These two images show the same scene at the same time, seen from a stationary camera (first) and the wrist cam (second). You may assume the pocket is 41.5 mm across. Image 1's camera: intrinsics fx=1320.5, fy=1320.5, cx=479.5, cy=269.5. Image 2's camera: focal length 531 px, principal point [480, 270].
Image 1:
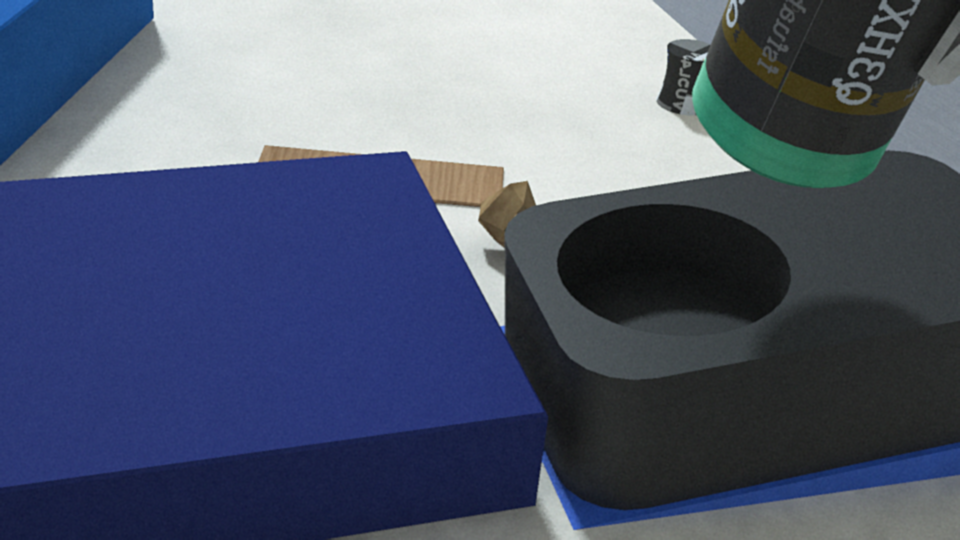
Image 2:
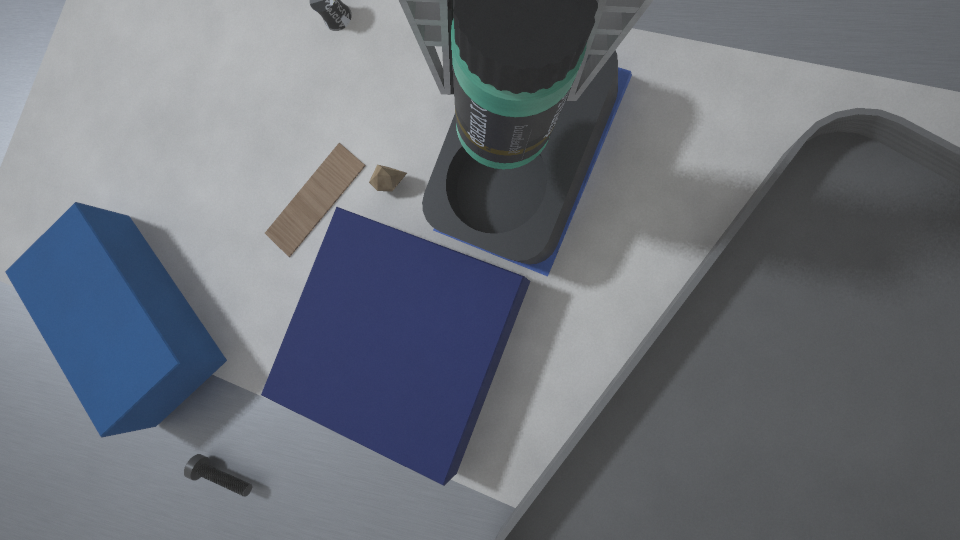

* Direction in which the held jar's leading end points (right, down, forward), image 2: [-0.02, 0.11, 0.99]
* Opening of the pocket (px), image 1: [672, 265]
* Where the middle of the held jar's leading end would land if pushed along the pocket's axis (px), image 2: [517, 145]
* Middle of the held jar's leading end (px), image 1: [782, 129]
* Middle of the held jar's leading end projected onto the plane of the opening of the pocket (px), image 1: [764, 259]

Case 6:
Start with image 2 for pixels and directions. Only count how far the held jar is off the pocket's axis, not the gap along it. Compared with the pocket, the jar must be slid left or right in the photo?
Left

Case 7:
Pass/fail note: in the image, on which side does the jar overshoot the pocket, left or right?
Right

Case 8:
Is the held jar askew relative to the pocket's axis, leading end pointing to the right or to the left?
Left

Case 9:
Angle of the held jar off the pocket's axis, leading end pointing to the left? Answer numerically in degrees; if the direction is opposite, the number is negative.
16
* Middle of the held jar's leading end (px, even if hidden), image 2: [503, 124]
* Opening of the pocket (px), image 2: [495, 181]
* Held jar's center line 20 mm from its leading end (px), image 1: [828, 32]

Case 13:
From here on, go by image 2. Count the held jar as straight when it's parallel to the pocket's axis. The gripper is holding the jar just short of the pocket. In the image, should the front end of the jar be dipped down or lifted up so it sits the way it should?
up

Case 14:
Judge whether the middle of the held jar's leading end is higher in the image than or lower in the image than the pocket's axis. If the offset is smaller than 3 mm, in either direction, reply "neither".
Higher

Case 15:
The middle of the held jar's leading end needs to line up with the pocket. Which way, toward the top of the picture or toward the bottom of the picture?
Down
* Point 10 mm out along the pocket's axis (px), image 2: [489, 176]
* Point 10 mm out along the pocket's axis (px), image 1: [676, 218]
